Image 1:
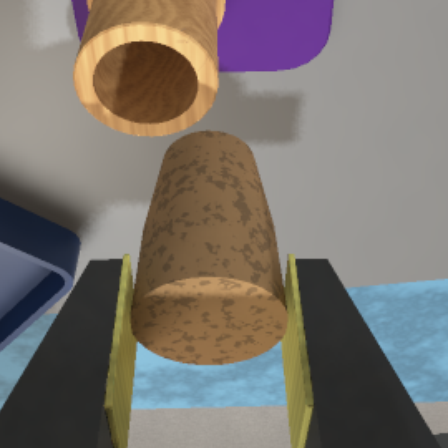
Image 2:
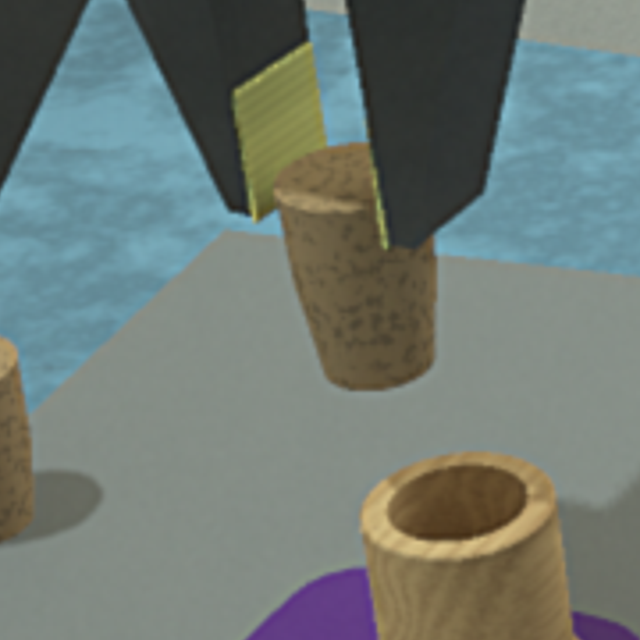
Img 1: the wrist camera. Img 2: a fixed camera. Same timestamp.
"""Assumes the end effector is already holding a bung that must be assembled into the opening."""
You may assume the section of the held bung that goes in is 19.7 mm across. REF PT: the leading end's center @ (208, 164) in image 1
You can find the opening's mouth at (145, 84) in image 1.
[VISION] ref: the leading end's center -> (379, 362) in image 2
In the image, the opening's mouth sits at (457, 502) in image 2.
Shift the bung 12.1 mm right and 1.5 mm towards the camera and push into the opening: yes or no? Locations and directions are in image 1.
No. That move goes the wrong way. Shift the bung 12.1 mm left and 1.5 mm towards the camera. Then guide it straight in.
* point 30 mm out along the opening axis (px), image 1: (130, 206)
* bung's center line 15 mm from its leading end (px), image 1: (209, 236)
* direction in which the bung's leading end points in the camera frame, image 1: [-0.01, -0.61, 0.79]
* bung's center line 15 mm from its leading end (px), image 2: (364, 268)
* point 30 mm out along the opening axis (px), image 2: (431, 316)
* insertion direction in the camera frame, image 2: [0.07, 0.88, 0.47]
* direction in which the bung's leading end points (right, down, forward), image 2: [0.07, 0.88, 0.47]
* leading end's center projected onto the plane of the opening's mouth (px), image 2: (396, 476)
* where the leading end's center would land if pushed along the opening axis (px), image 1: (208, 94)
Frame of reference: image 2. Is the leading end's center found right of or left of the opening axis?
left
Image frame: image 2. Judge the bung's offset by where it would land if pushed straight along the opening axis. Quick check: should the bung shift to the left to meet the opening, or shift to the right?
It should shift to the right.
